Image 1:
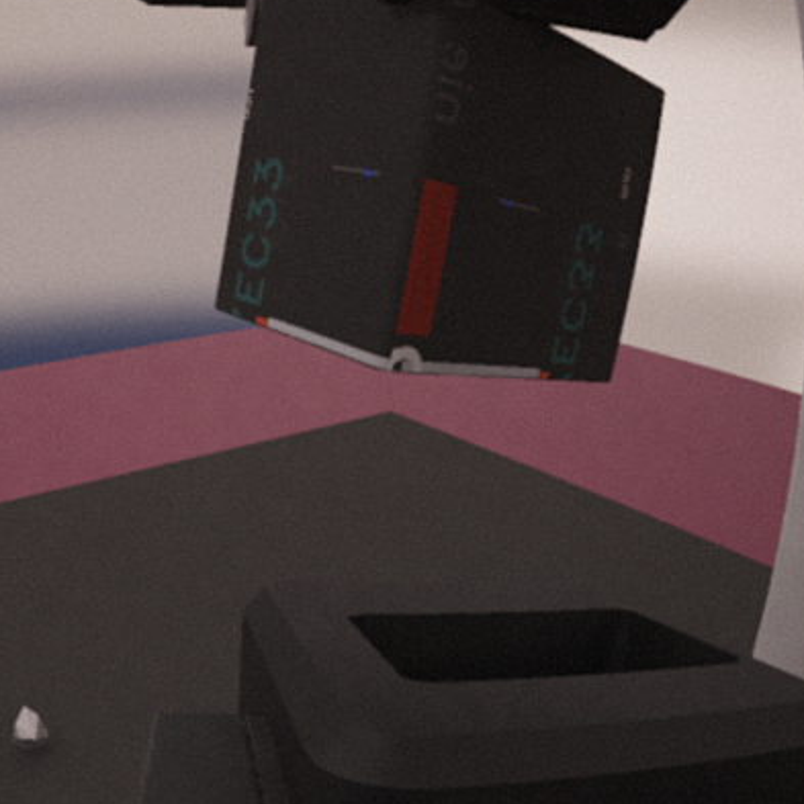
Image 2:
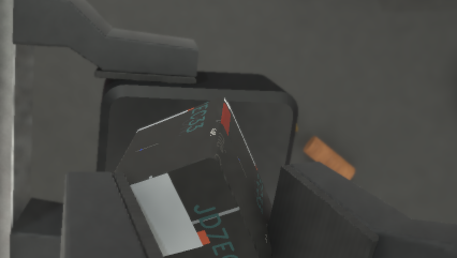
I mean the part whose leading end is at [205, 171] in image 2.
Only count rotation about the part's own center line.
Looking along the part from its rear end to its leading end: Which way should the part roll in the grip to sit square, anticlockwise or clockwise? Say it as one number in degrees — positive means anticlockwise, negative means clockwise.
-34
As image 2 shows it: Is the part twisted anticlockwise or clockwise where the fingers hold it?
anticlockwise
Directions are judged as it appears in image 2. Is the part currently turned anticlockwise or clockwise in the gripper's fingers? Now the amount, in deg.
34° anticlockwise
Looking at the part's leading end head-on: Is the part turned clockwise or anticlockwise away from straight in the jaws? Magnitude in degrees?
34° clockwise
